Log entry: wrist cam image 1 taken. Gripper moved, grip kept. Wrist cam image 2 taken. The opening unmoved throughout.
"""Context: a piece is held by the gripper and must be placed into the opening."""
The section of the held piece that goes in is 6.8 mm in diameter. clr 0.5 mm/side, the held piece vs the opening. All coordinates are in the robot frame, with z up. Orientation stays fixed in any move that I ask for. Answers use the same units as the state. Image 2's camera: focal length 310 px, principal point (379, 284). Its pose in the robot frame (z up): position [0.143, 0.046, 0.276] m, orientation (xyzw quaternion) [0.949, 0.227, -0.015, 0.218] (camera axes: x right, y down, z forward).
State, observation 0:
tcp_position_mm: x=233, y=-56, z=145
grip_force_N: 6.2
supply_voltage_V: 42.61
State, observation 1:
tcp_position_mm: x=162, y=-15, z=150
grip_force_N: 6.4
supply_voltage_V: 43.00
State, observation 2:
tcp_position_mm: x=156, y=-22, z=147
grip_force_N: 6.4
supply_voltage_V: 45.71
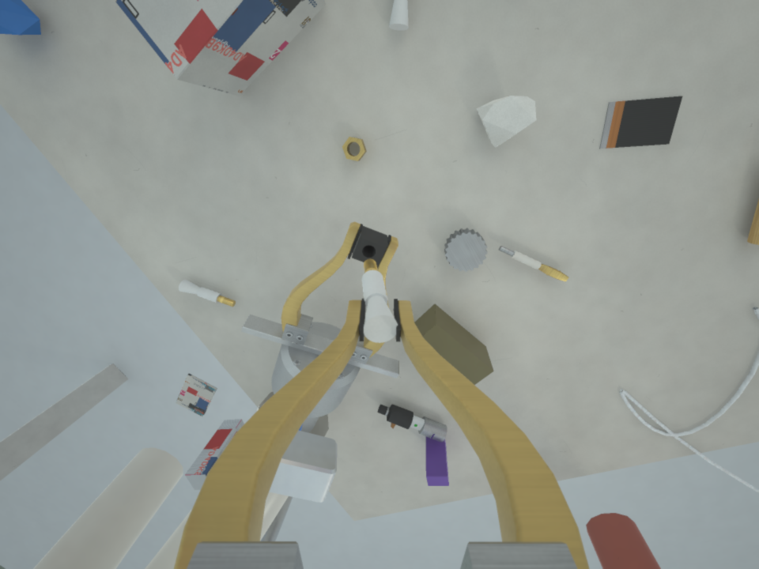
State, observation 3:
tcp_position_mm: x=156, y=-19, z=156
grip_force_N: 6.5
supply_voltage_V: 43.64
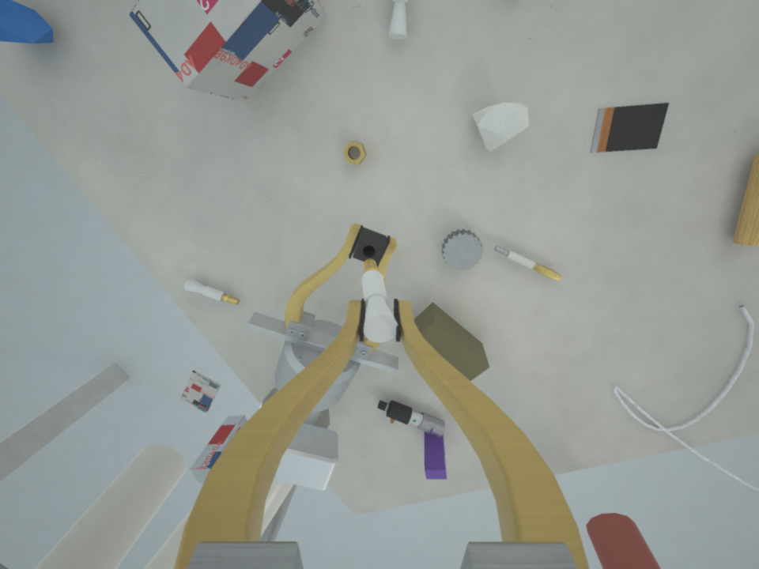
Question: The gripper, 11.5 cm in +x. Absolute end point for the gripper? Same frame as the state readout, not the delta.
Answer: x=271, y=-19, z=156

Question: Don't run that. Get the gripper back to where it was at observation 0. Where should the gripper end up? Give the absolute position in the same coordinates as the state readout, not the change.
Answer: x=233, y=-56, z=145

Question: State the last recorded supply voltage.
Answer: 43.64 V
